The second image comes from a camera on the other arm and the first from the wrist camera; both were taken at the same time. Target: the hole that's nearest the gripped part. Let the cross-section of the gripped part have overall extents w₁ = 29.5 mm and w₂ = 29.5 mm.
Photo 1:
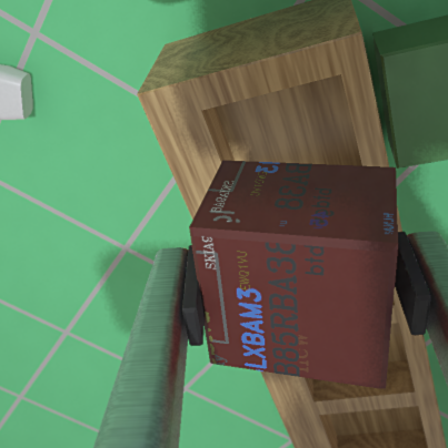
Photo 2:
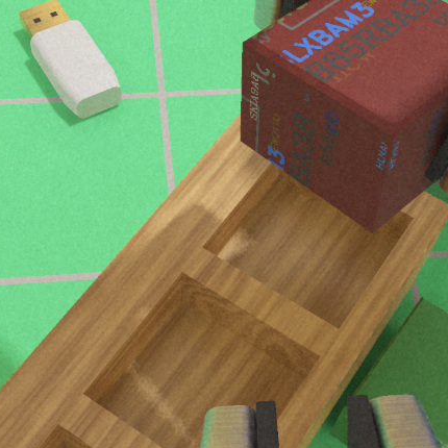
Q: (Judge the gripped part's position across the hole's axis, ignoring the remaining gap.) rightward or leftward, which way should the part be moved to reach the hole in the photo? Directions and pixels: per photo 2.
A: leftward
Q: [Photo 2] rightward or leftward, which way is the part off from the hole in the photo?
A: rightward
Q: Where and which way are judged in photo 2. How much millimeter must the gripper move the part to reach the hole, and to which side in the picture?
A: 4.2 mm to the left
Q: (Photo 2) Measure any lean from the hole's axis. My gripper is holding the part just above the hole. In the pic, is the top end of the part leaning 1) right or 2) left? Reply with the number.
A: 2
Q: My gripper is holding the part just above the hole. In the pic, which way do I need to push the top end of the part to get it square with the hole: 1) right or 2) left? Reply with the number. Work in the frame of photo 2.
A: 1
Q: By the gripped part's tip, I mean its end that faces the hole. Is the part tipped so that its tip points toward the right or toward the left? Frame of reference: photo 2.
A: Its tip points toward the right.
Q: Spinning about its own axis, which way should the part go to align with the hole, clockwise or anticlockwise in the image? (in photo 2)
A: It should go anticlockwise.
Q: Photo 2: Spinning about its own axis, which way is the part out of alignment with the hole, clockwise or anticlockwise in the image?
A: It's out clockwise.
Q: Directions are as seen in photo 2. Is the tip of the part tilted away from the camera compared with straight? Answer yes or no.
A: no
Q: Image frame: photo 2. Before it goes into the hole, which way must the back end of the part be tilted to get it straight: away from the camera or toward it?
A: The back end must be tilted 6° toward the camera.
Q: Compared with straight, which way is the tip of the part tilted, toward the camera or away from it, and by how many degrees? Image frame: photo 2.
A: Toward the camera, 6°
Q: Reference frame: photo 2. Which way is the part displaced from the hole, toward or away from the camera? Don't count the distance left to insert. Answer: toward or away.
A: toward
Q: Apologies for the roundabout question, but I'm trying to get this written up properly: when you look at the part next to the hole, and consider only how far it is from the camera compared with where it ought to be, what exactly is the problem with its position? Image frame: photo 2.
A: It's too close to the camera
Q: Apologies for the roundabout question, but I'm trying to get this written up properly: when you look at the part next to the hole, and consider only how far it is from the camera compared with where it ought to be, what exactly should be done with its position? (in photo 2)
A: Move it farther from the camera
